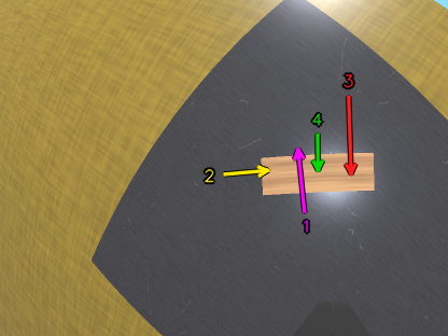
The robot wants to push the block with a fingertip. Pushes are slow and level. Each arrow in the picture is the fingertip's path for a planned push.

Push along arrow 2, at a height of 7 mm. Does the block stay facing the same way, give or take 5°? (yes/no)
yes
